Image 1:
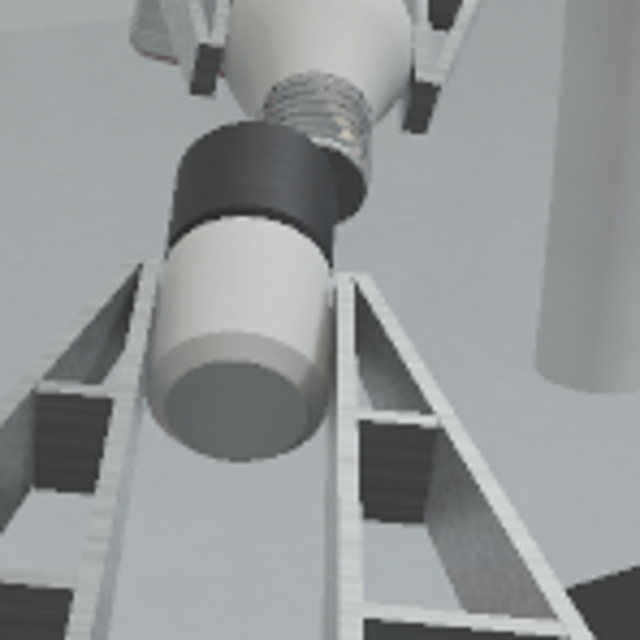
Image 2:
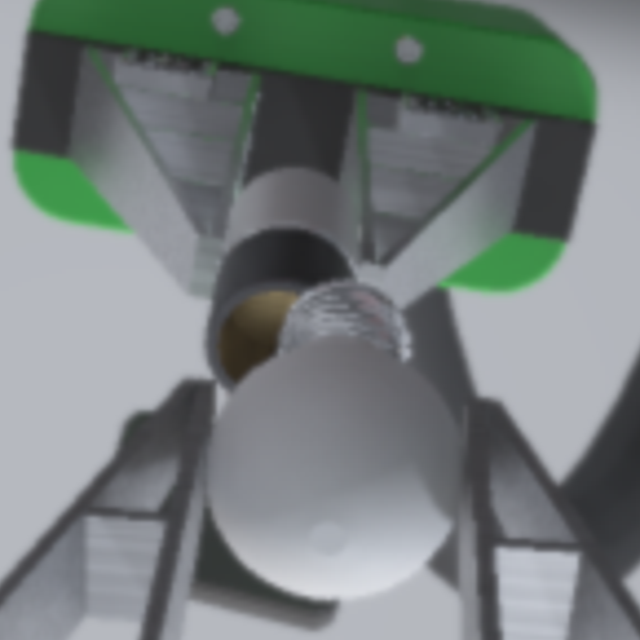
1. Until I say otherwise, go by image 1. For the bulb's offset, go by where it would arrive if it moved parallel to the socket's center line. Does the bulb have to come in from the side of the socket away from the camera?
Yes
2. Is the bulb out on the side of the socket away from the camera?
Yes
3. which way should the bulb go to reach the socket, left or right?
left
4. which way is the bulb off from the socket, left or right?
right
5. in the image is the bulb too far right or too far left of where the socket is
too far right
